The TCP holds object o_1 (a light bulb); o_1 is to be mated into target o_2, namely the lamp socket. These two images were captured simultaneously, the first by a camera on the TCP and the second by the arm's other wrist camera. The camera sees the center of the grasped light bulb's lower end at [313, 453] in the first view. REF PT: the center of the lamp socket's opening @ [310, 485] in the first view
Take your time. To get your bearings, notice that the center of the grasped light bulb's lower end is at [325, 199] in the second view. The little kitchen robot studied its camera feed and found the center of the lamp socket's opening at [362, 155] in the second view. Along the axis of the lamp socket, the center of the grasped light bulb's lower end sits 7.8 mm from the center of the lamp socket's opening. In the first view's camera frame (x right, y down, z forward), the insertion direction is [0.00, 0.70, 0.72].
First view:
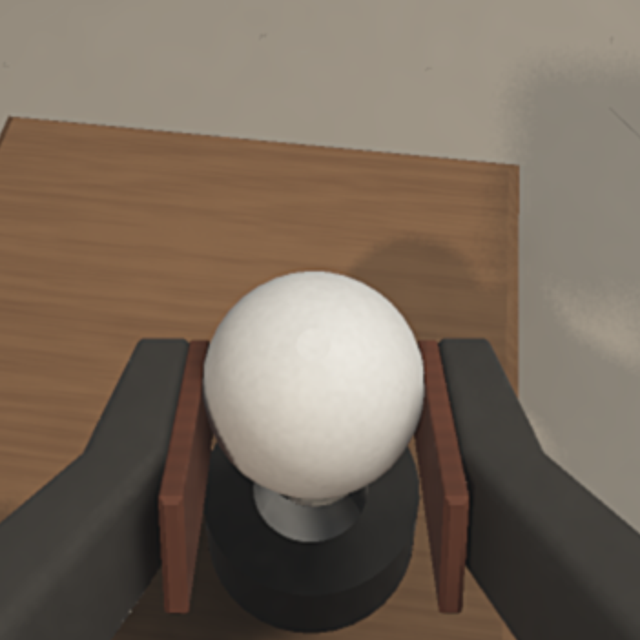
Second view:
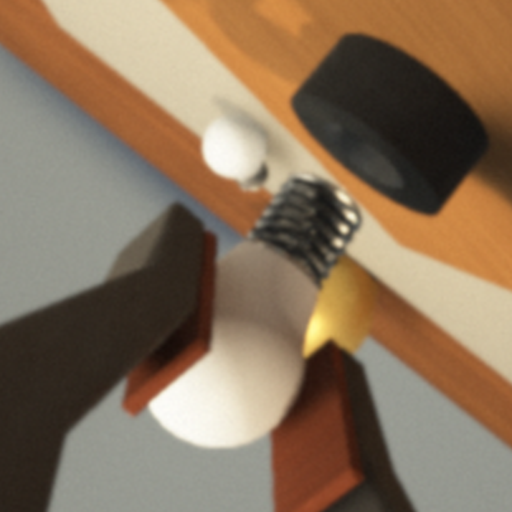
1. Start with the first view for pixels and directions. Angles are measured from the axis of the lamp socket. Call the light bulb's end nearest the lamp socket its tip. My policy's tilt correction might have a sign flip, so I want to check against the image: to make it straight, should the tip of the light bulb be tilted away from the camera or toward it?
The tip should be tilted toward the camera.
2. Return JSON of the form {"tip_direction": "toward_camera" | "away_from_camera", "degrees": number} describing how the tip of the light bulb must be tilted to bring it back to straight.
{"tip_direction": "toward_camera", "degrees": 14}
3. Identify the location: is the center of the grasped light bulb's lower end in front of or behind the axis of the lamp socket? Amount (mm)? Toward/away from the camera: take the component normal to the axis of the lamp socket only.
in front, 0.1 mm
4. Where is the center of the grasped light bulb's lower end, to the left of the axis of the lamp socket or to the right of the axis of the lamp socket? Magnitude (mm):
right, 0.3 mm
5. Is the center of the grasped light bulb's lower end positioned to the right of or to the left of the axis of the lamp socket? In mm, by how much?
right, 0.3 mm
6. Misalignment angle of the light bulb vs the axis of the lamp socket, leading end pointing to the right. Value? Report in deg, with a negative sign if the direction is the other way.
0
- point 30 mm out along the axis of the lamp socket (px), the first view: [310, 339]
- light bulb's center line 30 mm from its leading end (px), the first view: [313, 364]
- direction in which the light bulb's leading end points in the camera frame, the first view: [0.00, 0.51, 0.86]
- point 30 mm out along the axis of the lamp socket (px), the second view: [219, 333]
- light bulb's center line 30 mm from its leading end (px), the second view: [197, 394]
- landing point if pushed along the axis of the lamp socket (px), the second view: [361, 154]
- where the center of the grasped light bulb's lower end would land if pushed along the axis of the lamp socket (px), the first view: [313, 486]
